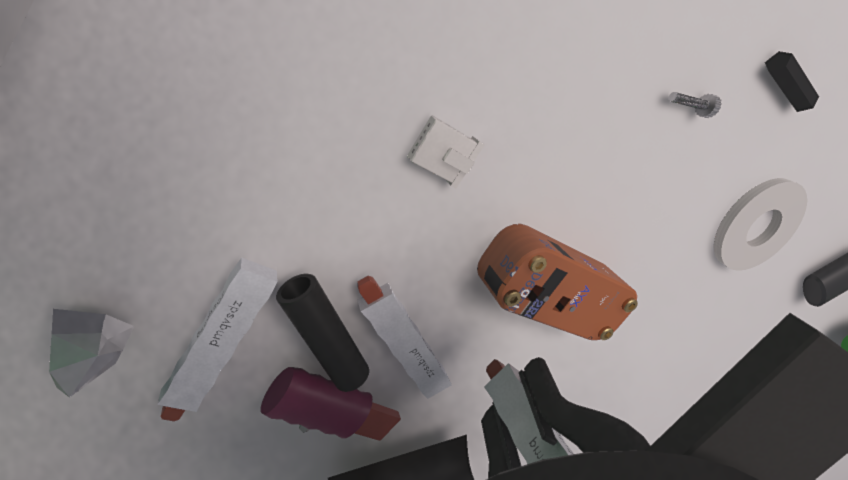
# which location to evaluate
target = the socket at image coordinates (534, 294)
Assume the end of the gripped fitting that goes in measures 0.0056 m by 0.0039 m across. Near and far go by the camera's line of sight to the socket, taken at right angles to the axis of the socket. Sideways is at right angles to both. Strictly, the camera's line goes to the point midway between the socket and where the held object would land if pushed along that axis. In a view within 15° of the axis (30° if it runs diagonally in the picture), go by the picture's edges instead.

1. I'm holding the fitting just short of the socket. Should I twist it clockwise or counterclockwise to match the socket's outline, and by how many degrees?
Counterclockwise, 14 degrees.

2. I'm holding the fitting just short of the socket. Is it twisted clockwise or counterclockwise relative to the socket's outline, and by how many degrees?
Clockwise, 14 degrees.

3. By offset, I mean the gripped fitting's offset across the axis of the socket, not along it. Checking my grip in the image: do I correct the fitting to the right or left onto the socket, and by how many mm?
Right, 24 mm

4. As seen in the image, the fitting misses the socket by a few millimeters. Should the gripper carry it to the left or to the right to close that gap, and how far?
To the right, 24 mm

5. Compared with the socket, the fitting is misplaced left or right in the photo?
Left

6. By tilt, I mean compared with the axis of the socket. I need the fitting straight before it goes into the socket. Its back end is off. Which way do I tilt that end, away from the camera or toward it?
Away from the camera.

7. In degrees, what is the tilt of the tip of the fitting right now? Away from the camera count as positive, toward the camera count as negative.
+7°

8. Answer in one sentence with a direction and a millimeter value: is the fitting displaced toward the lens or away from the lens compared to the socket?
It is displaced 17 mm away from the lens.

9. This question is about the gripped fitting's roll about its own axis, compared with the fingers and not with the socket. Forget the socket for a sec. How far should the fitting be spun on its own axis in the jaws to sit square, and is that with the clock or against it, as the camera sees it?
10 degrees against the clock

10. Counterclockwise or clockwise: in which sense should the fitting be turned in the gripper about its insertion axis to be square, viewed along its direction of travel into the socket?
Counterclockwise
